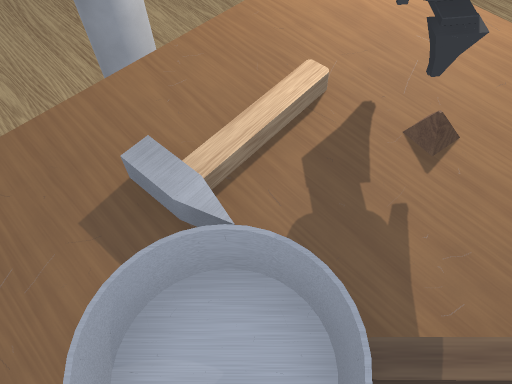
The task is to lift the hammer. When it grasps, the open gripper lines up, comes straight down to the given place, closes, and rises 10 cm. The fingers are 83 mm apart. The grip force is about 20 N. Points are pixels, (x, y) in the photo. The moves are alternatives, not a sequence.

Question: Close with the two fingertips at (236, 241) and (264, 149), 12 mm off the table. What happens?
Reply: A finger hits the pan on the way in.

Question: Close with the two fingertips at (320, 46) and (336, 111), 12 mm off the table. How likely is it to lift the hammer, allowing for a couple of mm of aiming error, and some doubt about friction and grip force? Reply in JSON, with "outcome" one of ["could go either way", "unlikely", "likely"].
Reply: {"outcome": "unlikely"}

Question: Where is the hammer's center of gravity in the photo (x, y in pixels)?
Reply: (183, 179)
